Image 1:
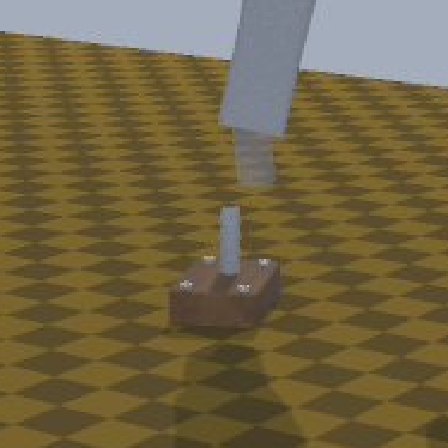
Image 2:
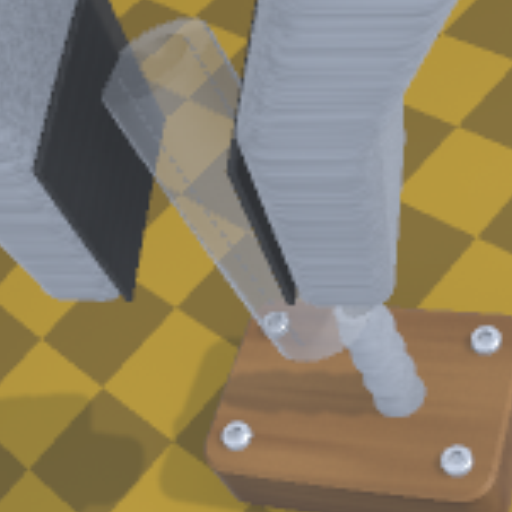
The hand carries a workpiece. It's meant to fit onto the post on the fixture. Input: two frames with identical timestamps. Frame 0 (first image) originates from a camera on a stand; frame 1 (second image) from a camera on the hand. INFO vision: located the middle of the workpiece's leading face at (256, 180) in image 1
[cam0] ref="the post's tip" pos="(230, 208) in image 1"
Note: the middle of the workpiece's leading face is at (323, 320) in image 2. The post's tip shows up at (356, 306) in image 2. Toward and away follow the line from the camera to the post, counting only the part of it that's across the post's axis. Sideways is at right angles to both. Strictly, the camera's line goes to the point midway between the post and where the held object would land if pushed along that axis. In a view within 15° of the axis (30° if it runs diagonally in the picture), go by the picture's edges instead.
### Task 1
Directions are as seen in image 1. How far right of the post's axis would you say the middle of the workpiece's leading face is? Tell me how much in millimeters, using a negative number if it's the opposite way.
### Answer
+9
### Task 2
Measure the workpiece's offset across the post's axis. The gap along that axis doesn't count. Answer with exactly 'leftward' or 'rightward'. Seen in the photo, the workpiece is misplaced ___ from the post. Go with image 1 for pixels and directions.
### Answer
rightward
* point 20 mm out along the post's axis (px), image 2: (308, 205)
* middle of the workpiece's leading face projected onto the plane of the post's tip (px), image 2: (347, 365)
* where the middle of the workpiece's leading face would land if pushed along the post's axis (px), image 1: (256, 208)
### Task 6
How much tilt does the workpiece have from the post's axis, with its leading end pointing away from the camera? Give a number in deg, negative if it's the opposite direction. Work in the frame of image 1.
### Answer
+9
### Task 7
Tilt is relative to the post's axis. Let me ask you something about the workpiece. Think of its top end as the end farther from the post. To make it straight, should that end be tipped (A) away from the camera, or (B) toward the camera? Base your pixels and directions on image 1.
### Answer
A
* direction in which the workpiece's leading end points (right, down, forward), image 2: [0.30, 0.70, 0.65]
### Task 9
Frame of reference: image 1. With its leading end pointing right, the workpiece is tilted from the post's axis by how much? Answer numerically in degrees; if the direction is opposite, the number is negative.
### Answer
+6
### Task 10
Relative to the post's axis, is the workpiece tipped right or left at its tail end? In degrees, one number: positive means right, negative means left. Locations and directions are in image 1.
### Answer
-6
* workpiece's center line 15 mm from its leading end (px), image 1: (252, 139)
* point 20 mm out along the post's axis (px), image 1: (230, 151)
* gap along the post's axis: 10 mm
